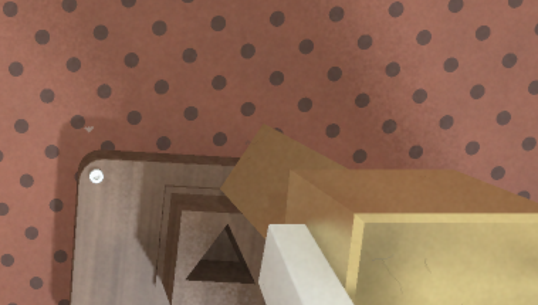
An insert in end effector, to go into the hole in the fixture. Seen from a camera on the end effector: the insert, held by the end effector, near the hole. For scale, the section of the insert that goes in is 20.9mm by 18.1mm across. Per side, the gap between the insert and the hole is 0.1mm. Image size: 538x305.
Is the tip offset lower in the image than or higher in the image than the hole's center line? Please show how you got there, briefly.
Tip at [258, 166], hole at [222, 262]
Gap along the axis ≈ 6.4 mm
Pushed straight in, it lands at [252, 161]
Its miss has a component of 101.6 px up in the image
Scale that way ≈ 3.32 px/mm
Offset = 101.6 / 3.32 = 30.6 mm
Answer: Higher

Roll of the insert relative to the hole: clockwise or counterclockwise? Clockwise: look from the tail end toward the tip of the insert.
Counterclockwise

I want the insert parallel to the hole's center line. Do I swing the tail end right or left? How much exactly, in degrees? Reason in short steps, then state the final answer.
Tip at [258, 166]
50 mm back along its center line: [330, 221]
If it were straight, that would be at [330, 221]
The difference has a component of 0.0 px right
At about 5.01 px/mm, that's 0.0 / 5.01 = 0.0 mm
Its tail end leans asin(0.0 / 50) = 0° that way
Answer: 0°

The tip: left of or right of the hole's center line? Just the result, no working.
Right

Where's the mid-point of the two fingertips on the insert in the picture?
[384, 254]
